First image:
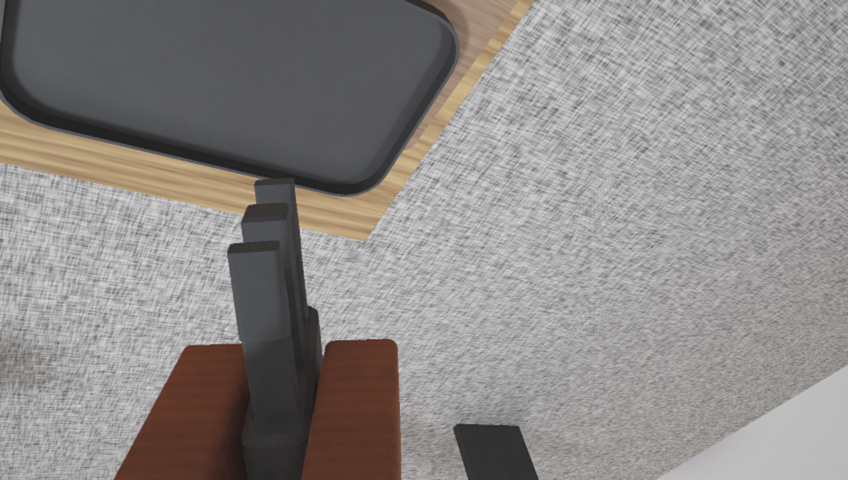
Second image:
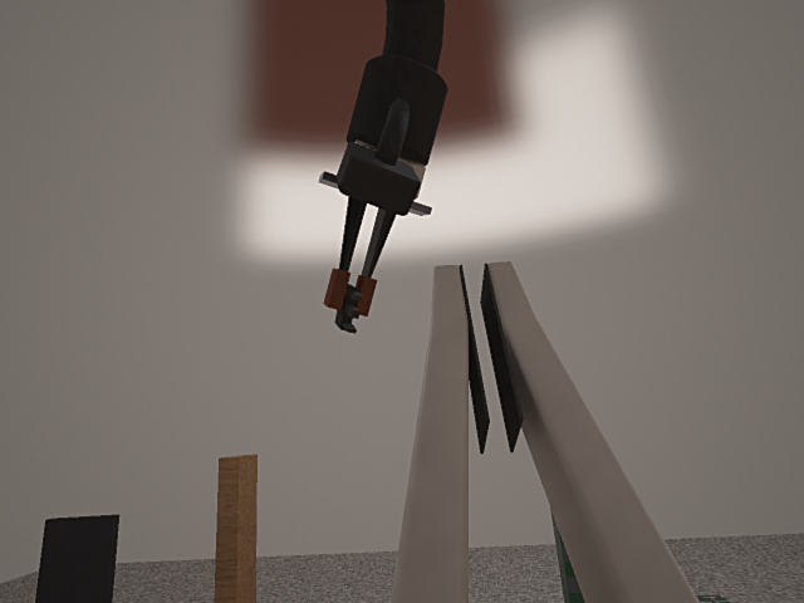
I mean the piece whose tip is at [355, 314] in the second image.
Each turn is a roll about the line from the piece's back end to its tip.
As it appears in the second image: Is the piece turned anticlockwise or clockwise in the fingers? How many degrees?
5 deg anticlockwise
